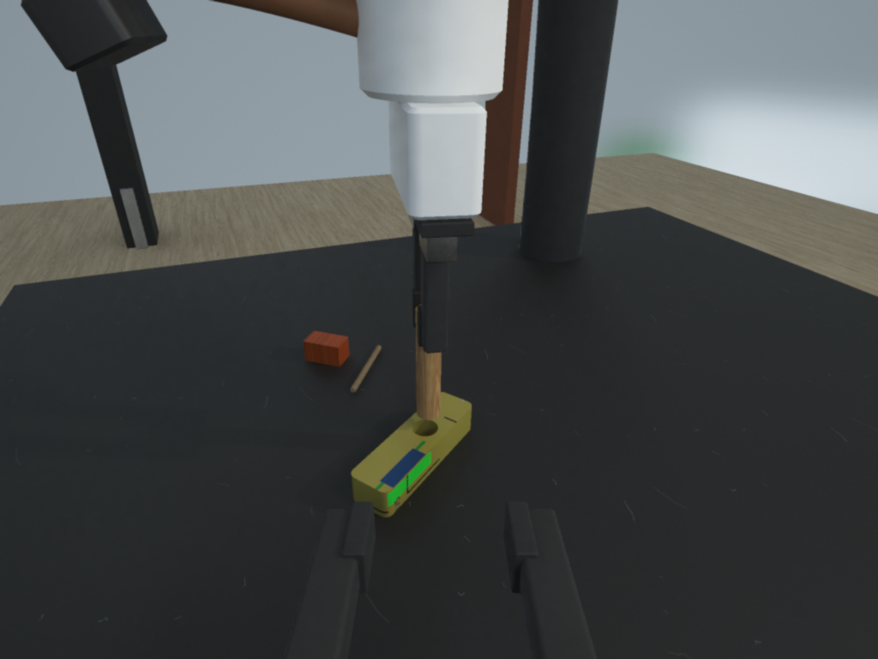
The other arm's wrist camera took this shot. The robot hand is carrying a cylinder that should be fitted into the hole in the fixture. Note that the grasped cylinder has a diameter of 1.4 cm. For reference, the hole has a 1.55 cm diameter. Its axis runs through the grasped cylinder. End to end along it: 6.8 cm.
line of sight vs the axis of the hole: 50°

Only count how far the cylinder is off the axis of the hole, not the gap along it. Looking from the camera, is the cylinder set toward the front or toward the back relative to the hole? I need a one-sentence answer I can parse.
It is set toward the back.
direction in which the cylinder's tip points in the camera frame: [-0.01, 0.87, 0.50]
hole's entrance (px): [425, 427]

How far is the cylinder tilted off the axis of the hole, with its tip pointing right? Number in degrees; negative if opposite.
0
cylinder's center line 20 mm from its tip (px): [428, 384]
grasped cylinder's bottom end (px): [428, 412]
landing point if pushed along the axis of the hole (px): [428, 423]
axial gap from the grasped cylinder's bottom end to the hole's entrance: 8.7 mm
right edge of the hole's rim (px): [438, 427]
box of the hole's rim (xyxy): [412, 419, 438, 436]
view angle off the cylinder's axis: 51°
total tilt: 0°
